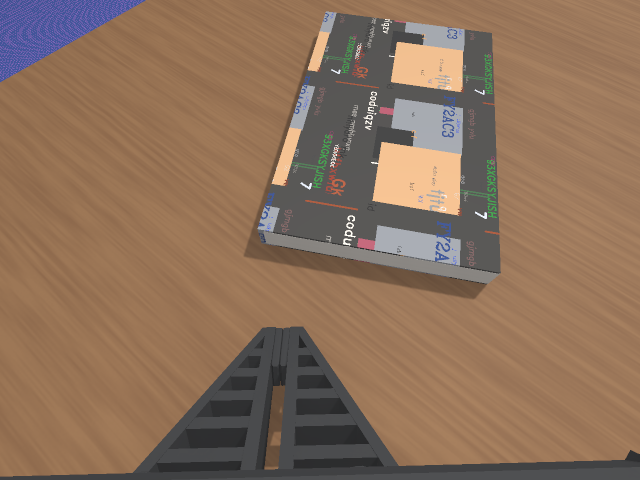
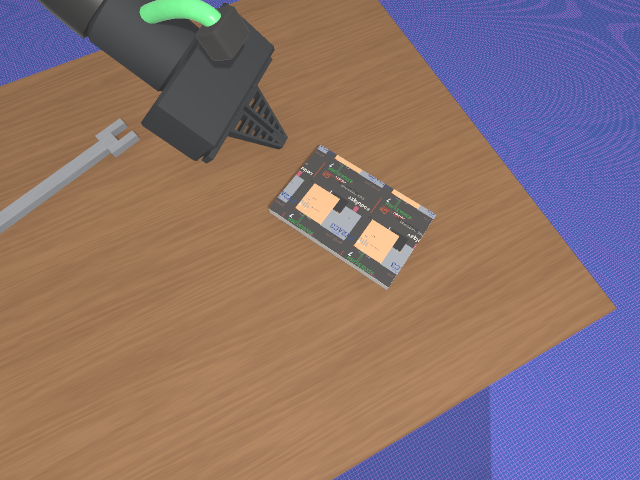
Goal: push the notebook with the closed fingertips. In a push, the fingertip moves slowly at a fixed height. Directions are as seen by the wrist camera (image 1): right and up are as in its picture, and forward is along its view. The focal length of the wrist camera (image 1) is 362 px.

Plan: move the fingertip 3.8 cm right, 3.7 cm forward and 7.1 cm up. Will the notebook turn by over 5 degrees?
No
